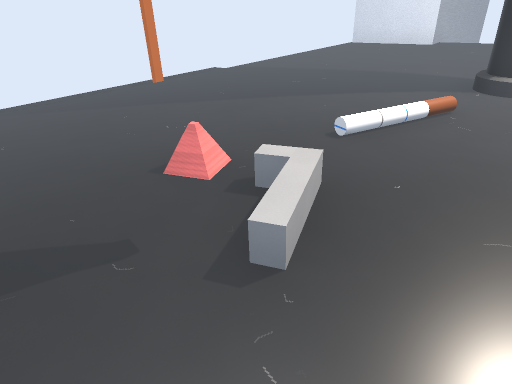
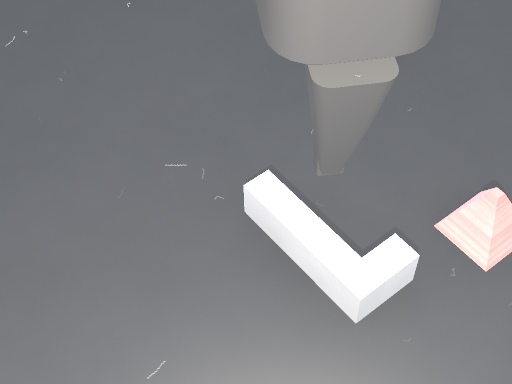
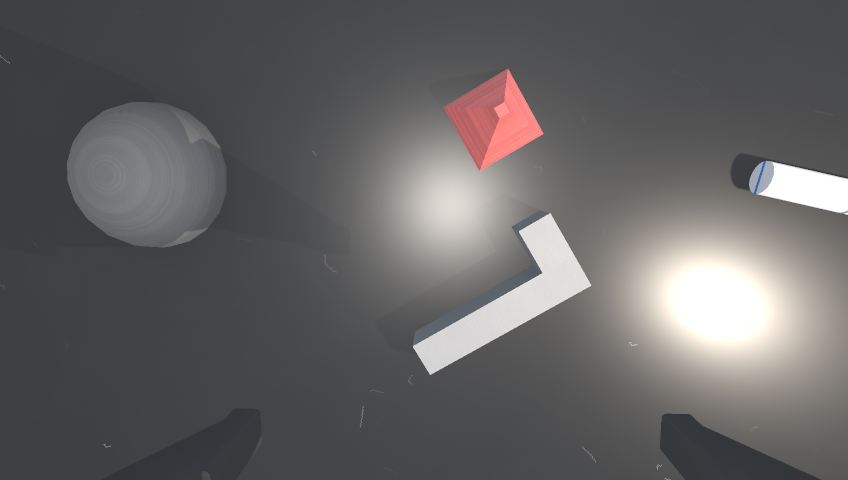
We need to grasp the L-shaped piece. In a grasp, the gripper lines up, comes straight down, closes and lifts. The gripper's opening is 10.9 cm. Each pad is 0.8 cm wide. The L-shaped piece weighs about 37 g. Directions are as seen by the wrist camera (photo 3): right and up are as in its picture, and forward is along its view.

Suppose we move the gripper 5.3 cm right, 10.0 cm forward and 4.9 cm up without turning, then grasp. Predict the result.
It's held firmly, and lifts cleanly.

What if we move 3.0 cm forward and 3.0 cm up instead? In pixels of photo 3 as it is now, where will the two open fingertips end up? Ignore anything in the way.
(292, 303) and (614, 304)

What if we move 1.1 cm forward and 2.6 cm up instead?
(274, 326) and (640, 328)

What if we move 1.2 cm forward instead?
(275, 410) and (639, 415)
